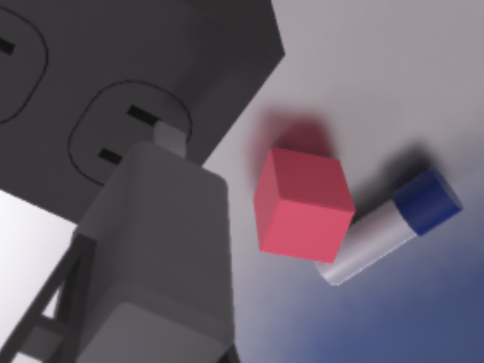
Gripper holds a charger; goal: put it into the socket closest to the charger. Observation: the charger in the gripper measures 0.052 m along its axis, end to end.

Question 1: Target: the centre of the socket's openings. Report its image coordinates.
[129, 138]
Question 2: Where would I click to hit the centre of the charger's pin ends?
[154, 151]
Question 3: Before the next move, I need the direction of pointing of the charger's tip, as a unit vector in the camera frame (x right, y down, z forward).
[0.00, -0.43, 0.90]
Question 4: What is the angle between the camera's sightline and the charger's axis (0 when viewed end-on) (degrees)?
35.9°
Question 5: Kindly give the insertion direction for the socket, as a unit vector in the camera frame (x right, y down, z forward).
[-0.02, -0.43, 0.90]
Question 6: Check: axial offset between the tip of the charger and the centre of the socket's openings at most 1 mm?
No
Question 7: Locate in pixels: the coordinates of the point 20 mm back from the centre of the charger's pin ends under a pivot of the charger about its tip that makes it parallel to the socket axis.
[149, 218]
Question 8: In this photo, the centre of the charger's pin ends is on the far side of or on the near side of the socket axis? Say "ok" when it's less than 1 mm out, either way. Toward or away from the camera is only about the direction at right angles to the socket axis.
Near side
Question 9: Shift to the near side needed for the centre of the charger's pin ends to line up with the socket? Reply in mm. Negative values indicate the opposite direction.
-4.3
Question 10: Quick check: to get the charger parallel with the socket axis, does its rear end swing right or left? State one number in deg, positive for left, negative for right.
-1.0
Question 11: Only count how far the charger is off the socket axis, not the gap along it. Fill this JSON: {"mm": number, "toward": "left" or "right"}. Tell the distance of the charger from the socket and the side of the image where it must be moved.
{"mm": 5.4, "toward": "left"}
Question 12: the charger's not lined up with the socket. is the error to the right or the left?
to the right
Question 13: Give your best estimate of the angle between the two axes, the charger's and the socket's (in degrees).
1.1°
